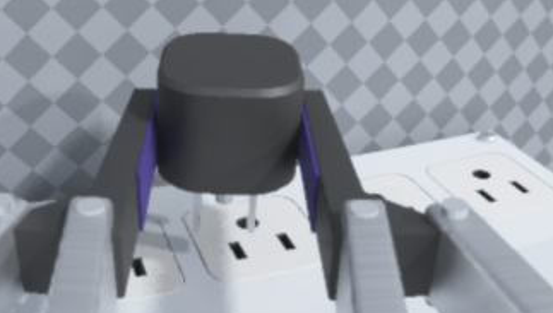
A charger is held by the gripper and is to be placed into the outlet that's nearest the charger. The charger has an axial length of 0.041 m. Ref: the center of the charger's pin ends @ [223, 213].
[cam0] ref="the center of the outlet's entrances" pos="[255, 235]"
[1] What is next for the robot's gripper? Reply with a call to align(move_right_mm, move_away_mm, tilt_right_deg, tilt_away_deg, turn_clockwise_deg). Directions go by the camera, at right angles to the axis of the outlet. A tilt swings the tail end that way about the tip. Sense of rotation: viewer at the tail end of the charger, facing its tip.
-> align(7.8, 4.9, -2, 1, -18)
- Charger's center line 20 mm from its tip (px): [227, 141]
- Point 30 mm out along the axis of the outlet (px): [258, 130]
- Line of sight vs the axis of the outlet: 55 deg
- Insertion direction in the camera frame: [-0.01, 0.95, 0.30]
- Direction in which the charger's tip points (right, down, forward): [-0.04, 0.95, 0.32]
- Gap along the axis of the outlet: 9.5 mm
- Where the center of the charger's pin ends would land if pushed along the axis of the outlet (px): [223, 245]
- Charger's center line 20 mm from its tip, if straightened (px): [224, 140]
